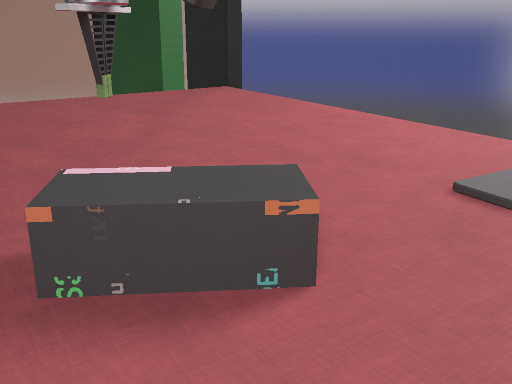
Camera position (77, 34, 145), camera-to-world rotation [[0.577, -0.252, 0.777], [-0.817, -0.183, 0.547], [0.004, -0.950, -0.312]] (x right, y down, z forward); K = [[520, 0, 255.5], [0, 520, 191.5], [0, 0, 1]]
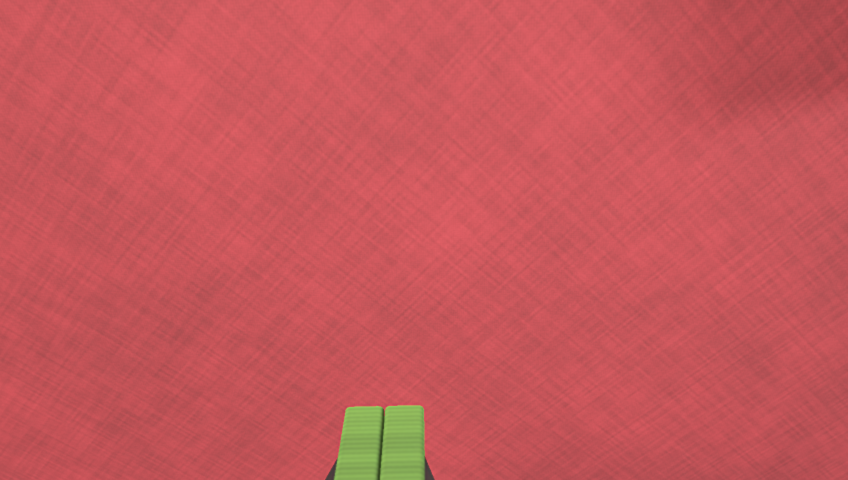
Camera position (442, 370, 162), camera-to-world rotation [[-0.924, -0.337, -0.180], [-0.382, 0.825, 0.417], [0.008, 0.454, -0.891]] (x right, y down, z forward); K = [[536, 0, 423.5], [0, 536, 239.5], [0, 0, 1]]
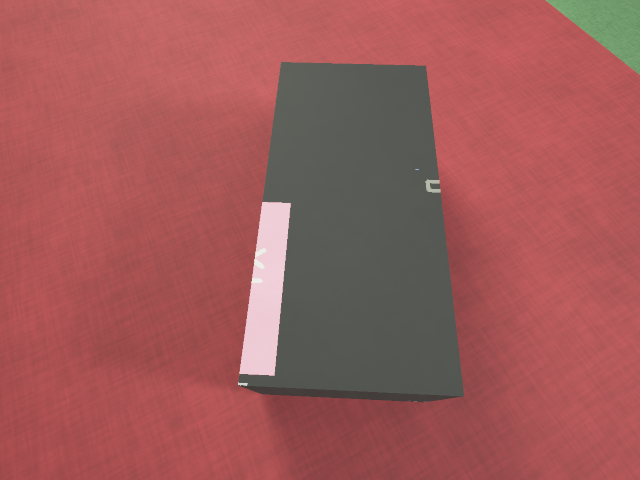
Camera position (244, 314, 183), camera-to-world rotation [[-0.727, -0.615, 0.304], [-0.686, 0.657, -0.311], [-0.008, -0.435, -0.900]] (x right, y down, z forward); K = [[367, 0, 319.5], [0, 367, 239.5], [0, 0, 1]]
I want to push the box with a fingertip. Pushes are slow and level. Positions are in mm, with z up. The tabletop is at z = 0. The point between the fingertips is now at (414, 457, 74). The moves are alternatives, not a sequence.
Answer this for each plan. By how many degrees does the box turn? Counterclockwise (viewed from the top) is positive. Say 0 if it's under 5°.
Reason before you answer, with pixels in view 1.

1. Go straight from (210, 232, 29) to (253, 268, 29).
Center of mass: (181, 224)
Path: (79, 278) to (101, 233)
Looking along the push, its line passes 45 mm left of the center of mass.
Pushing on the left turns it clockwise.
Answer: -18

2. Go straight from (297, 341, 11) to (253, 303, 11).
Center of mass: (181, 224)
Path: (87, 213) to (68, 246)
Looking along the push, its line passes 71 mm right of the center of mass.
Pushing on the right turns it counterclockwise.
Answer: 23

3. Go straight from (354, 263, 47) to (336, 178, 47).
Center of mass: (181, 224)
Path: (217, 165) to (309, 194)
Looking along the push, its line passes 55 mm left of the center of mass.
Pushing on the left turns it clockwise.
Answer: -29

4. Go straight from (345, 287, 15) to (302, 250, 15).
Center of mass: (181, 224)
Path: (185, 205) to (182, 234)
The line of the push goes through the center of mass.
That leaves almost no lever to turn it.
Answer: 0

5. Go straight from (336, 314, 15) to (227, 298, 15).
Center of mass: (181, 224)
Path: (151, 202) to (35, 257)
Looking along the push, its line passes 63 mm right of the center of mass.
Pushing on the right turns it counterclockwise.
Answer: 33
